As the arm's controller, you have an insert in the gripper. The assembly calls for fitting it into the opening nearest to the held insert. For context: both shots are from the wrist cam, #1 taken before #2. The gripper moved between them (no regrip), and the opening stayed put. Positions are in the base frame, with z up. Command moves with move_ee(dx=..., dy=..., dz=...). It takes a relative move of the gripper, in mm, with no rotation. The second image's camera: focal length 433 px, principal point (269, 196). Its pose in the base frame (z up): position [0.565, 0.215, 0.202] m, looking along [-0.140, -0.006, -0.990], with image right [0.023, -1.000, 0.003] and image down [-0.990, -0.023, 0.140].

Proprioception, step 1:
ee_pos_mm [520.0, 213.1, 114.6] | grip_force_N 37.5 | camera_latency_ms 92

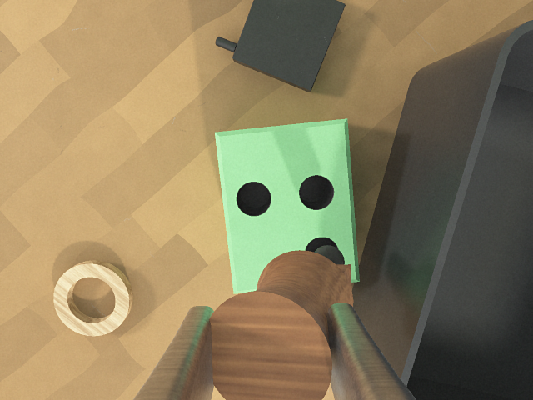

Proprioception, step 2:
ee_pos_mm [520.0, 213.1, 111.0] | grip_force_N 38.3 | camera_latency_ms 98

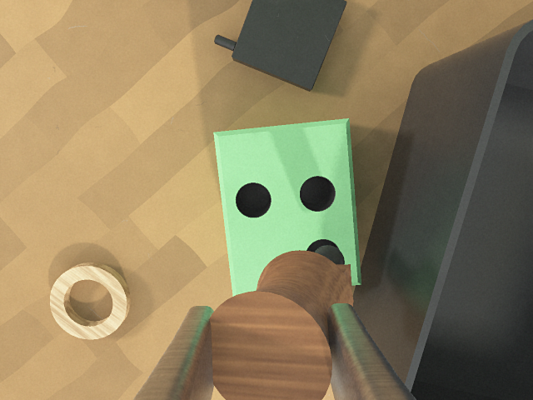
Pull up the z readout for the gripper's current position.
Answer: 111.0 mm

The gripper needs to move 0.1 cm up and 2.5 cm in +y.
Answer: move_ee(dx=0.0, dy=25.0, dz=1.0)

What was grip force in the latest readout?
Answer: 38.3 N
